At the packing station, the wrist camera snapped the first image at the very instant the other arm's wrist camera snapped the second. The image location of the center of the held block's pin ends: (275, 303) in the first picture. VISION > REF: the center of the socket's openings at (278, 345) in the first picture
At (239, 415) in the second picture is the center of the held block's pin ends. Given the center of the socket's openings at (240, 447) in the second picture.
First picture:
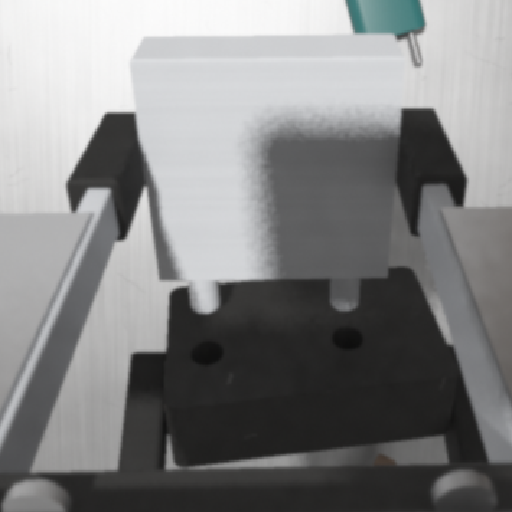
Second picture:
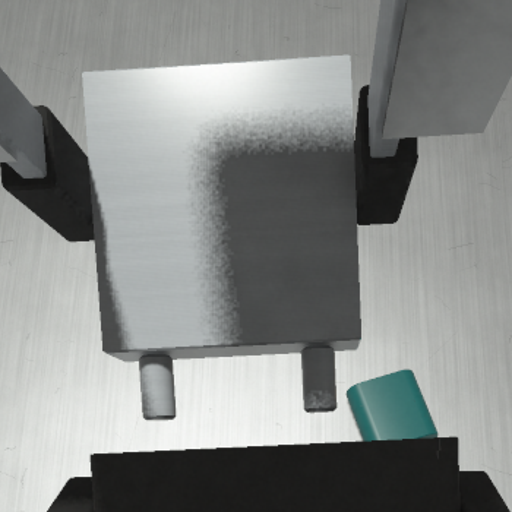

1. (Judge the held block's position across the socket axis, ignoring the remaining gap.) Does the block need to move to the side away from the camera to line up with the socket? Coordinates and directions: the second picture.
No

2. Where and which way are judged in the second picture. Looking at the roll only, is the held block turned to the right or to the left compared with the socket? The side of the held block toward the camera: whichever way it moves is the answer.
left

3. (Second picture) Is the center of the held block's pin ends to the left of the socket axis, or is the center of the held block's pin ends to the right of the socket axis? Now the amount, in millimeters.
right, 0.2 mm

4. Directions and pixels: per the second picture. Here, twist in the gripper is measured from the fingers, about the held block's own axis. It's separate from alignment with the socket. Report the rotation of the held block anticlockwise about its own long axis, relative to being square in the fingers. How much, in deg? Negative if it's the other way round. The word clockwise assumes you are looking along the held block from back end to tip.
0
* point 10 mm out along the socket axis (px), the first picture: (277, 311)
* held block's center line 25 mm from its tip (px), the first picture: (272, 210)
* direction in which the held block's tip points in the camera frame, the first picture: [0.00, 0.87, 0.49]
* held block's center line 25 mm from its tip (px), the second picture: (232, 280)
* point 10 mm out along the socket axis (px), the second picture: (237, 391)
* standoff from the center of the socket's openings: 6.1 mm
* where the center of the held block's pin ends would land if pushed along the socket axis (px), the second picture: (241, 448)
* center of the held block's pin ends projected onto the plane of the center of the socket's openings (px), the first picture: (275, 324)

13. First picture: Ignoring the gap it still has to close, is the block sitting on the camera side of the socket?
No

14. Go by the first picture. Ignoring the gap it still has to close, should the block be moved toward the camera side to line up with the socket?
Yes
